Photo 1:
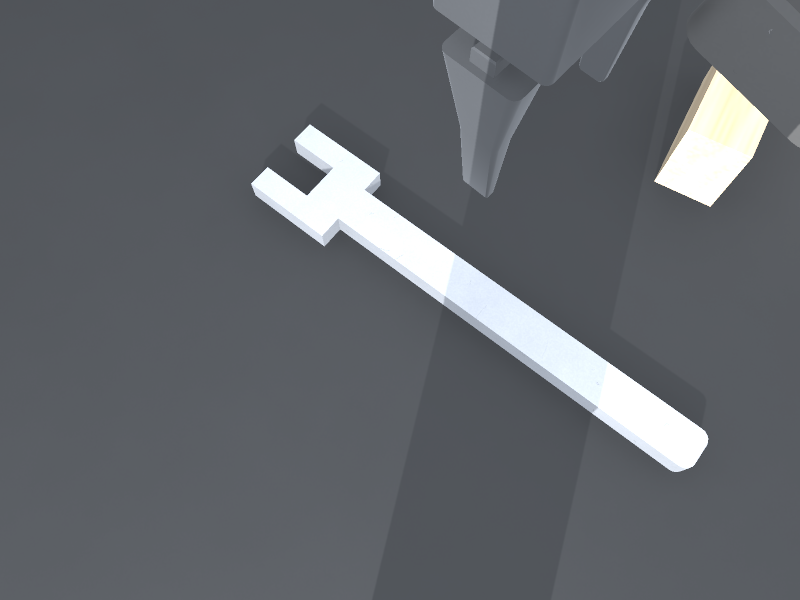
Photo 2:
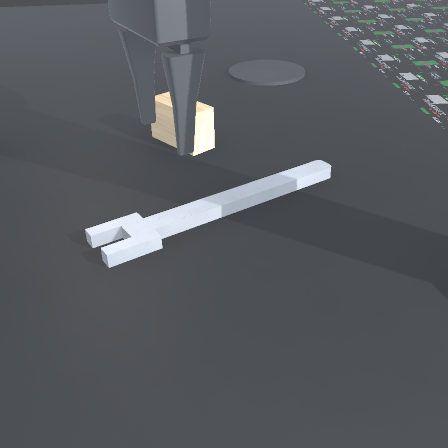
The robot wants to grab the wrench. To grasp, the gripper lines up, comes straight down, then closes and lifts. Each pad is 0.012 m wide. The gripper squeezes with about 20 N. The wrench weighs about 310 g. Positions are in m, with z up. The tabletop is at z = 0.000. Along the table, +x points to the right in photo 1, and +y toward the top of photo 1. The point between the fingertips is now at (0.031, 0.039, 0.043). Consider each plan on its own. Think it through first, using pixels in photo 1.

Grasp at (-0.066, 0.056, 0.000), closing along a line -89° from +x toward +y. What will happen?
Open fingertips: (301, 91) and (297, 218)
Their height above the table: 0.000 m
Way in: a finger hits the wrench at (296, 207).
Answer: A finger hits the wrench on the way in.

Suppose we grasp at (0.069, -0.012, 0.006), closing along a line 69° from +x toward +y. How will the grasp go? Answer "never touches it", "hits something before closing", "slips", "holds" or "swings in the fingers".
Open fingertips: (603, 364) and (644, 222)
Their height above the table: 0.006 m
Way in: a finger hits the wrench at (593, 358).
Answer: hits something before closing

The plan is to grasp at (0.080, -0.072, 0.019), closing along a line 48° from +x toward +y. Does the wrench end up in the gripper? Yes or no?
Open fingertips: (634, 506) and (736, 368)
Their height above the table: 0.019 m
Way in: clear.
Between the pads: nothing. They close 0.009 m short of it.
Answer: No
